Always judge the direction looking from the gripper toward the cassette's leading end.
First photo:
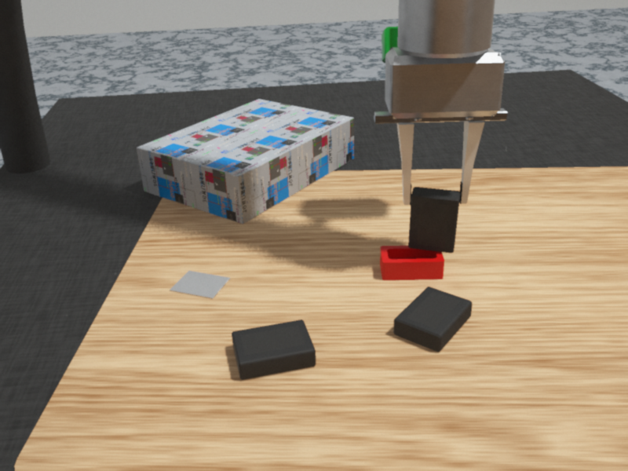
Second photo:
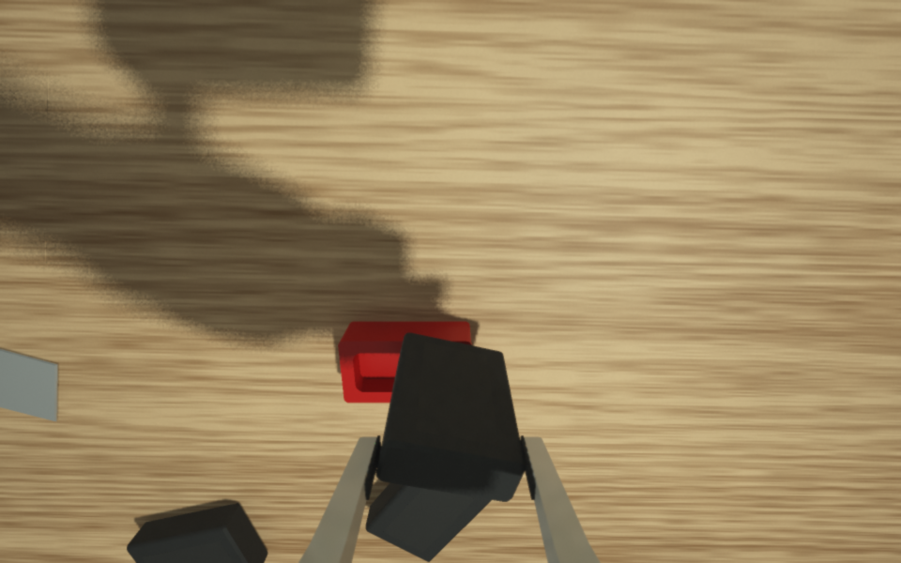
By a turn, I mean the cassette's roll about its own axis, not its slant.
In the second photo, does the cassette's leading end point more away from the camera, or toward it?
away
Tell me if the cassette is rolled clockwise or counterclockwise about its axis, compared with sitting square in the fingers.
clockwise
